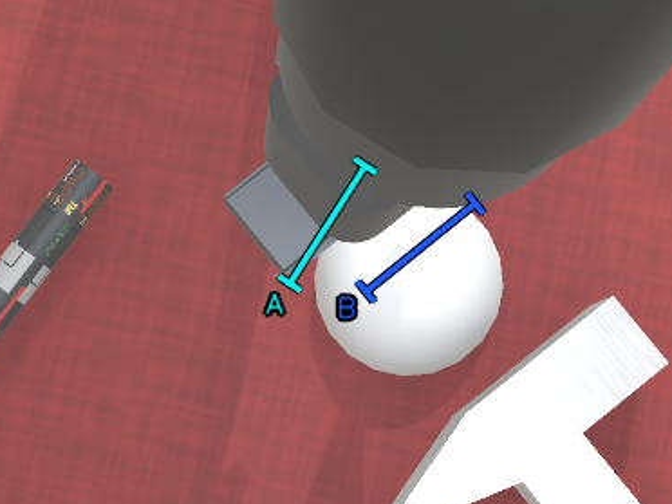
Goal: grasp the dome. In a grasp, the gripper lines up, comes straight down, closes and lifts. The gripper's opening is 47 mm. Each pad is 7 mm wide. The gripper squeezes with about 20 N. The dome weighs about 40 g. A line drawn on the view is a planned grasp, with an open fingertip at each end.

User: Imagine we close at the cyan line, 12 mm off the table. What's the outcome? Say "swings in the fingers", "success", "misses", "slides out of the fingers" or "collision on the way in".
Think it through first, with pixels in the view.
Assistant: Open fingertips: (289, 283) and (365, 165)
Way in: clear.
Between the pads: nothing. They close 1 mm to the side of it.
Answer: misses
